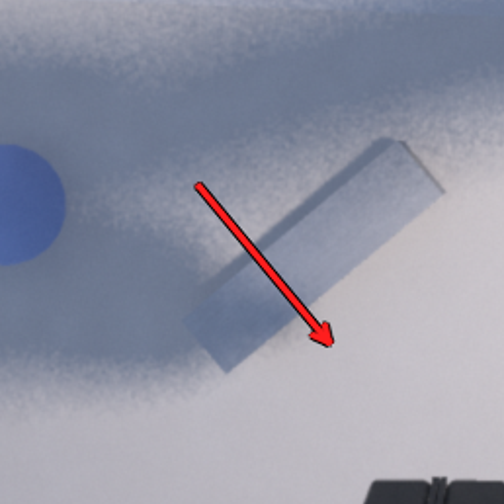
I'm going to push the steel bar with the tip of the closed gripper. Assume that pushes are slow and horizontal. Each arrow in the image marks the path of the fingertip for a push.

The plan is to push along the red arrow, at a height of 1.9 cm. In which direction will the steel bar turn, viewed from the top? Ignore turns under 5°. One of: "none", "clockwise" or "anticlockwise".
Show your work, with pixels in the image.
The push goes from (198, 185) to (328, 342).
In the image, it goes mostly down.
The center of mass is at (318, 254). Projected to the push's height, it's at (314, 256).
The push's line passes left of the center of mass.
Pushing down, left of the center of mass, turns it counterclockwise.
Answer: anticlockwise
